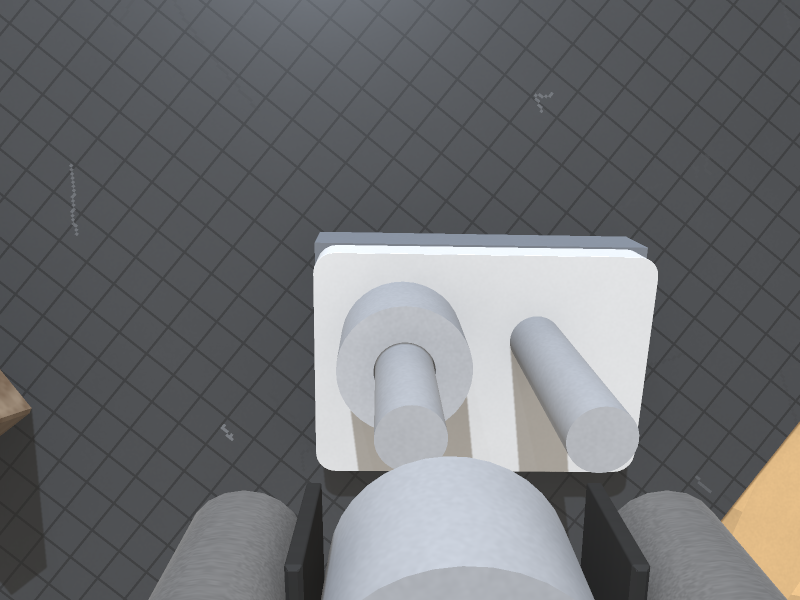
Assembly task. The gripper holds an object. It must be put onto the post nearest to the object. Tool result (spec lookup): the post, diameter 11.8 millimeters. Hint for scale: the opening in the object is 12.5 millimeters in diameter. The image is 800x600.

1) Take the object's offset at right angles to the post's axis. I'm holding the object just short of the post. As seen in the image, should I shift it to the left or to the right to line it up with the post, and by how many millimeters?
To the left, 2.9 mm
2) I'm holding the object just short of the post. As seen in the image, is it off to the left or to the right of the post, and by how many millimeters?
To the right, 2.9 mm
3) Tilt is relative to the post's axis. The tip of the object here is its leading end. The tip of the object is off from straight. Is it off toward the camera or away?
away
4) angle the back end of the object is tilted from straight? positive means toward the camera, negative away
+3°
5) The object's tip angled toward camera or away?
away
